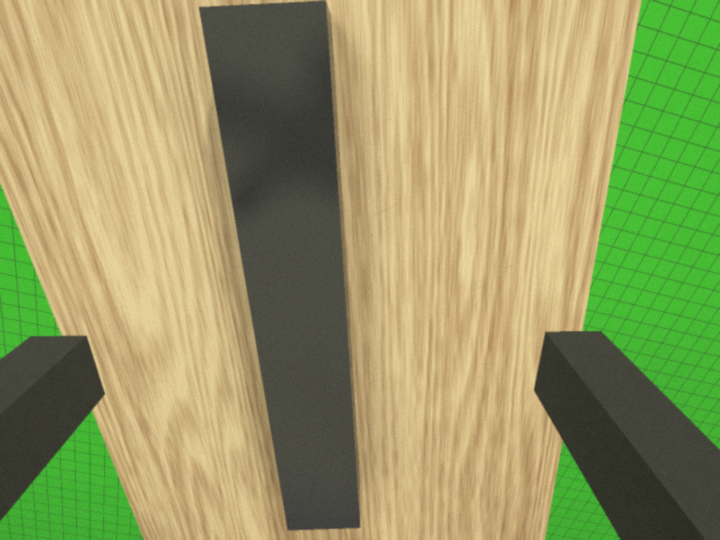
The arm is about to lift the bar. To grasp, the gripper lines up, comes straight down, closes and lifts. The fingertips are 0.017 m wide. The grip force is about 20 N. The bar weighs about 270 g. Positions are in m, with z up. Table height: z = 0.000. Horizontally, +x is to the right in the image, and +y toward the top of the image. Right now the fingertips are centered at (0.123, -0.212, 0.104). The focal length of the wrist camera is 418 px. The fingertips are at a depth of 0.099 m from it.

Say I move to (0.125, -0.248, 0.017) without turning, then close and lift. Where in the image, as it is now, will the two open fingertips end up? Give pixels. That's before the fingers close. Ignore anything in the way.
(228, 314) and (453, 312)

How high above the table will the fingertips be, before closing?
0.017 m

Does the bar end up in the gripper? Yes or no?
Yes
